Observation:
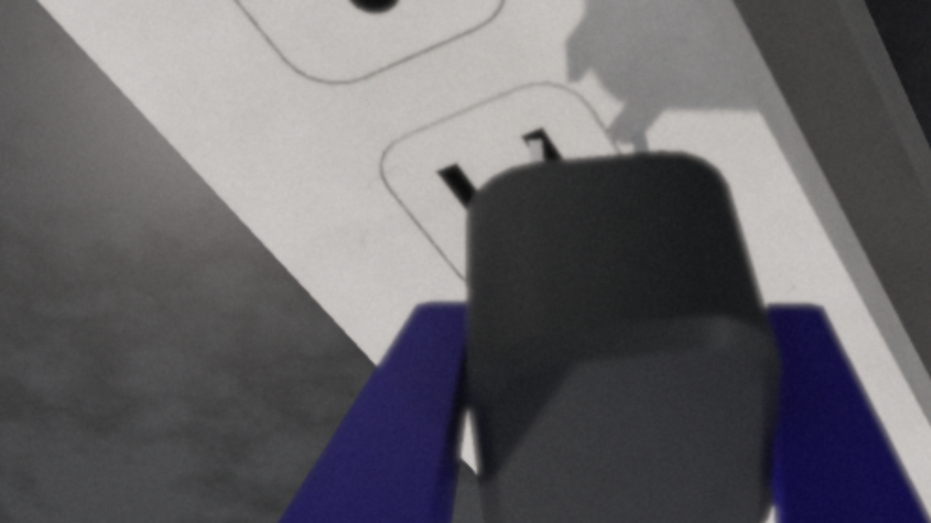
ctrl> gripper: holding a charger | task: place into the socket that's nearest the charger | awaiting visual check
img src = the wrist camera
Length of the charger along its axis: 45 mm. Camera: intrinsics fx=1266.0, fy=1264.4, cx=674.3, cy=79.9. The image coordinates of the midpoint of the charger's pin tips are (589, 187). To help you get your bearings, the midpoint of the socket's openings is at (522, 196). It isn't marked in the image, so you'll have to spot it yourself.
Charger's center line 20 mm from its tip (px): (605, 297)
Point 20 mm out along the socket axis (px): (517, 304)
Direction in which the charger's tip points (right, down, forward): [-0.15, -0.55, 0.82]
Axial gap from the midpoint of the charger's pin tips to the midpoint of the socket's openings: 8.8 mm
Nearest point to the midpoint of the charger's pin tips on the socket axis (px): (520, 241)
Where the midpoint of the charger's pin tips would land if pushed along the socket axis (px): (589, 143)
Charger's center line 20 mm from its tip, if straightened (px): (591, 303)

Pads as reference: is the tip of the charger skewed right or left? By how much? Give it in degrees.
9° left

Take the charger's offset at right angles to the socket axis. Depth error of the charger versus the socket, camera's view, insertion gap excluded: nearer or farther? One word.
nearer

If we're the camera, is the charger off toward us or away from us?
toward us

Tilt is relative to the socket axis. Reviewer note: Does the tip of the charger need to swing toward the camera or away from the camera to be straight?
The tip needs to swing 3° toward the camera.

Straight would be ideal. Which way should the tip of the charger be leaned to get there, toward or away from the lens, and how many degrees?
Toward the lens, 3°

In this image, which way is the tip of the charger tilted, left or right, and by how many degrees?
Left, 5 degrees

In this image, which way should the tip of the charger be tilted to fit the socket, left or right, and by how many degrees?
Right, 5 degrees

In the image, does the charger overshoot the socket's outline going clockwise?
Yes.

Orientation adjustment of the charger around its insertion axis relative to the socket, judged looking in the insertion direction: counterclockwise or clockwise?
counterclockwise
